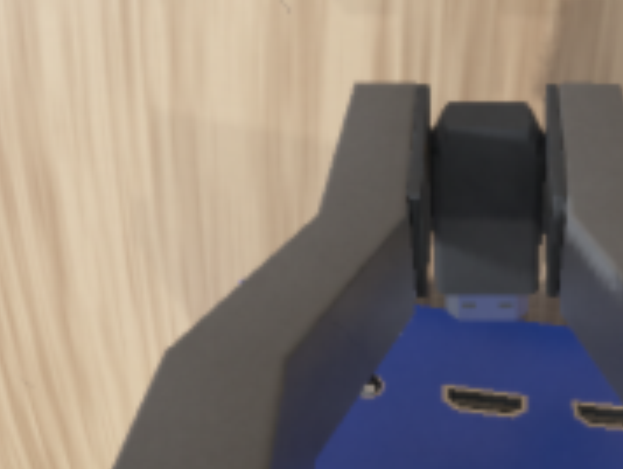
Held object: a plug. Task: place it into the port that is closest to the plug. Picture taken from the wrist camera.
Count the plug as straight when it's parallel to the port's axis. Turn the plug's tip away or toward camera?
toward
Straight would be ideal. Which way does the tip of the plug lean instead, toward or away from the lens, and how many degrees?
Away from the lens, 14°
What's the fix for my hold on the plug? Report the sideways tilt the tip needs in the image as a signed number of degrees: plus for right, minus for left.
-8°
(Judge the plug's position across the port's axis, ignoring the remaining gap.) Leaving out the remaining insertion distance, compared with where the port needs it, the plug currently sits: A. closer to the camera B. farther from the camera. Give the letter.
A
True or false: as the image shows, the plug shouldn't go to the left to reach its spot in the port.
True
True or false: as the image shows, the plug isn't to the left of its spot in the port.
False
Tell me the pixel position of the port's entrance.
[484, 401]
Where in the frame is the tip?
[487, 310]
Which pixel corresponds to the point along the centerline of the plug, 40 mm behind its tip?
[487, 140]
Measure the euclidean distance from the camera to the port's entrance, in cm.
19.0 cm
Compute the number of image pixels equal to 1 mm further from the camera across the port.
3.5
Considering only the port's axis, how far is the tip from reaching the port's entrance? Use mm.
24 mm
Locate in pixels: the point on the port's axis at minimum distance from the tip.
[507, 308]
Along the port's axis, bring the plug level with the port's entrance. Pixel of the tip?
[465, 405]
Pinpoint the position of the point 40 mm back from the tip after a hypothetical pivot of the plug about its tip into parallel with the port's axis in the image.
[534, 111]
